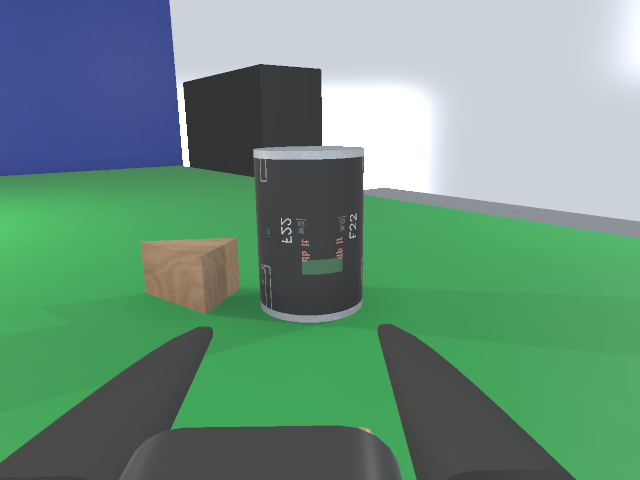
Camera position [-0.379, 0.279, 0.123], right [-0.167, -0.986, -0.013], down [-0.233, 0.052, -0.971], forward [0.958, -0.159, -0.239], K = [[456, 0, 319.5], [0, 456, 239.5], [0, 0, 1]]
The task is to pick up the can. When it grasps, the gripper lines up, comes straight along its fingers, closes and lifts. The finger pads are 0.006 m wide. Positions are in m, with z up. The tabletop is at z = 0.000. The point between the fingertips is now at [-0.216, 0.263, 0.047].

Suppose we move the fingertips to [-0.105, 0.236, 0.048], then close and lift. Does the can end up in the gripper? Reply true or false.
false

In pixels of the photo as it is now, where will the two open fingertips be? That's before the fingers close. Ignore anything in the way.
[266, 252] and [367, 250]

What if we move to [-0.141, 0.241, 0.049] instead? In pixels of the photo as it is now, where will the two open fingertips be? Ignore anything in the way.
[260, 266] and [376, 265]

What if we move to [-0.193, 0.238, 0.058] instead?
[272, 281] and [417, 280]
